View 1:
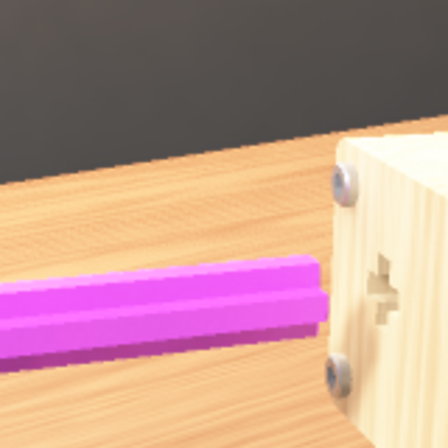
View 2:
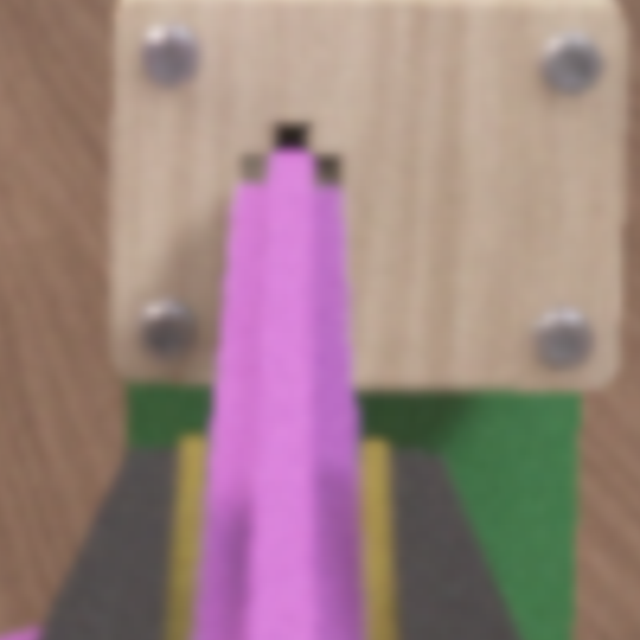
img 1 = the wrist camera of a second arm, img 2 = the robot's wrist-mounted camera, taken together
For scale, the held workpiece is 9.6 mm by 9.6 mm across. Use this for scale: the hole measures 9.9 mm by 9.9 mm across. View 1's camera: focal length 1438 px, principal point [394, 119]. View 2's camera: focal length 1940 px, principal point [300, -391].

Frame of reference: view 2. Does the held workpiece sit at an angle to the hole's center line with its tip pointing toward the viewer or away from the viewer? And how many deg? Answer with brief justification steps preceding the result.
If it were straight, the held workpiece would be seen about 22° from end-on
It's seen about 22° from end-on
Its rear end leans 22 - 22 = 0°
Final answer: 0 degrees

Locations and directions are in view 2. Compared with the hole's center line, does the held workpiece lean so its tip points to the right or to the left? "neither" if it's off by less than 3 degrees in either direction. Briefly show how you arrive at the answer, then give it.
Tip at [289, 203]
50 mm back along its center line: [283, 503]
If it were straight, that would be at [283, 503]
The difference has a component of 0.0 px to the left
At about 15.25 px/mm, that's 0.0 / 15.25 = 0.0 mm
Its rear end leans asin(0.0 / 50) = 0° that way
Final answer: neither

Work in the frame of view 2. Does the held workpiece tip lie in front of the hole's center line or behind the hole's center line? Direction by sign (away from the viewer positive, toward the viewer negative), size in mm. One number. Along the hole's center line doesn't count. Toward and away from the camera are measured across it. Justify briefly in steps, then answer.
View 2: tip at [289, 203], hole at [291, 172]
View 1: tip at [316, 295], hole at [382, 293]
Let g be the gap along the axis, d the offset away from view 2's camera, and s the offset to the right in view 2
s ≈ -0.2 mm
In view 2 it looks 2.7 mm out along the axis: 0.36 g + 0.93 d = 2.7
In view 1 it looks 8.3 mm out along the axis: 0.92 g + 0.14 d - 0.37 s = 8.3
Solving: g = 9.0 mm, d = -0.6 mm
Final answer: -0.6
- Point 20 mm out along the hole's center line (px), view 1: [233, 309]
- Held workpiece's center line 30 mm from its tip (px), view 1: [76, 320]
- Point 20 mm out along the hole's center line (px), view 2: [290, 261]
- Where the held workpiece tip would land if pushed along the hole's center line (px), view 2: [289, 166]
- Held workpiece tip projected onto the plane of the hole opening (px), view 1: [382, 288]

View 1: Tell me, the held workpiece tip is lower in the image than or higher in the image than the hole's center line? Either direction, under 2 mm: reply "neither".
neither
